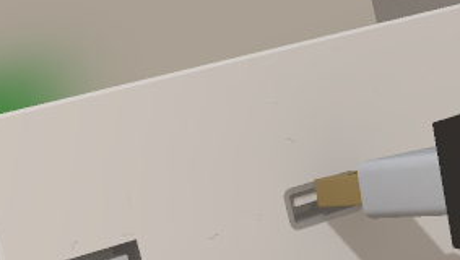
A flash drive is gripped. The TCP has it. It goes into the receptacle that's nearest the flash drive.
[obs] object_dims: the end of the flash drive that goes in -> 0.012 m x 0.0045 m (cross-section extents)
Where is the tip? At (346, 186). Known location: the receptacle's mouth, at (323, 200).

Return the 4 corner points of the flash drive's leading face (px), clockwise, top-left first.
(312, 179), (375, 166), (379, 194), (317, 208)
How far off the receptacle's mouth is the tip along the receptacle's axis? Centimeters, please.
0.12 cm
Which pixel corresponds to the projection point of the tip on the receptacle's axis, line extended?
(328, 199)
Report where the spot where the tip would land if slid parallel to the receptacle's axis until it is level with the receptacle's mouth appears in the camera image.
(341, 187)
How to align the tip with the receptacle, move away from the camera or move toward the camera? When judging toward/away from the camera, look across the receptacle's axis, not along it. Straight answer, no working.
Toward
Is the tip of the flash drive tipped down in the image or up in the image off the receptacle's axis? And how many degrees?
Up, 1.2°
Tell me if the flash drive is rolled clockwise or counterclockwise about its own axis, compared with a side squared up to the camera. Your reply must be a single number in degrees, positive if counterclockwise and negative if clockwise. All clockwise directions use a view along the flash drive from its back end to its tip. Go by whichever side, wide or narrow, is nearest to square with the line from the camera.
+6.3
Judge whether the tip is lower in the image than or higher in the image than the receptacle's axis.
Higher
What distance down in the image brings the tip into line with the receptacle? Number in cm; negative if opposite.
+0.17
